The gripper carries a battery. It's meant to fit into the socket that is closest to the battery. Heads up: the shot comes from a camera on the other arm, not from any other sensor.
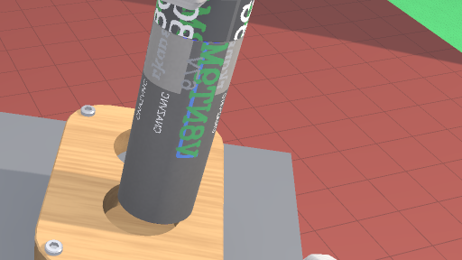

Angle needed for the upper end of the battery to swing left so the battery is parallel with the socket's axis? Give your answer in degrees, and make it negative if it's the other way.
2
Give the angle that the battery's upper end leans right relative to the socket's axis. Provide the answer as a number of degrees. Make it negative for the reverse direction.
2
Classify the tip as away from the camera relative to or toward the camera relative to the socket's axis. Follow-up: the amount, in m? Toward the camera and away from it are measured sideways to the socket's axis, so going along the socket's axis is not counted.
0.000 m
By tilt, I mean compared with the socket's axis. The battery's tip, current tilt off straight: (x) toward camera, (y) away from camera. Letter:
x
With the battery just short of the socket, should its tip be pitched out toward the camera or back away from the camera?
Back away from the camera
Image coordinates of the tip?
[154, 201]
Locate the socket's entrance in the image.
[142, 207]
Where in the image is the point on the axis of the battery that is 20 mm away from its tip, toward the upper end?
[172, 130]
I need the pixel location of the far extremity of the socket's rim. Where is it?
[147, 182]
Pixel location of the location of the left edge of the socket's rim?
[103, 199]
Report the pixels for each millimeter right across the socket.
4.1
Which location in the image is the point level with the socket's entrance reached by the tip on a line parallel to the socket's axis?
[153, 210]
